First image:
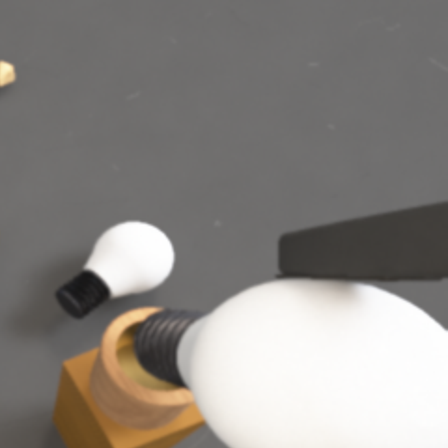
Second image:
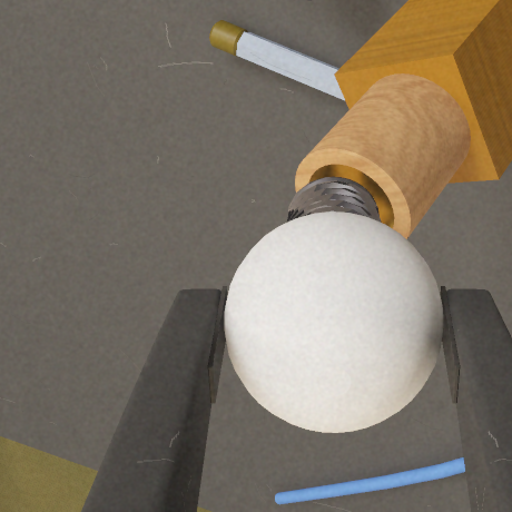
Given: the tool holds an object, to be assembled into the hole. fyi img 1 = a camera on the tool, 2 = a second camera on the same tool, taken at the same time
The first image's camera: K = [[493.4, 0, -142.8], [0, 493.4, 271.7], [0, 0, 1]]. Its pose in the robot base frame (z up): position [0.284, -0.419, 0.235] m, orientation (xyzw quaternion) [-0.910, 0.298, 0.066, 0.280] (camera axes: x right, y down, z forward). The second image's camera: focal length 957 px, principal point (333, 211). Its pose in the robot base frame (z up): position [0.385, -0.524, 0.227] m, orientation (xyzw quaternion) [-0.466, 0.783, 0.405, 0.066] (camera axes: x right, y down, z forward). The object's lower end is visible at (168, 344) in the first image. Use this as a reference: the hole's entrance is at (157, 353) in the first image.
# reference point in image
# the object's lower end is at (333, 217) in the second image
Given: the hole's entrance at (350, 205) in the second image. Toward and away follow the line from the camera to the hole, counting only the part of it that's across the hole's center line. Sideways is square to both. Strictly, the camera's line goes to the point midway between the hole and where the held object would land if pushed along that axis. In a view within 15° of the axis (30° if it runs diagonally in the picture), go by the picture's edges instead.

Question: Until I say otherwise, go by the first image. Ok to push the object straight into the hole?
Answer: Not yet. Tilt the object's tail end 13 degrees left and 30 degrees up in the image, pivoting on its leading end. Move the object 1 mm left. Then push it straight in.
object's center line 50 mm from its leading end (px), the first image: (407, 403)
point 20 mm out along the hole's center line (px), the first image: (179, 321)
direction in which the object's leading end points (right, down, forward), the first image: [0.02, -0.01, 1.00]
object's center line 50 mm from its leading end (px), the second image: (333, 372)
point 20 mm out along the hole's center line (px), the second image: (295, 272)
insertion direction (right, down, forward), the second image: [0.48, -0.57, 0.66]
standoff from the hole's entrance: 6 mm
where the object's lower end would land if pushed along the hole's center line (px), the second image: (348, 200)
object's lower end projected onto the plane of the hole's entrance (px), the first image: (162, 352)
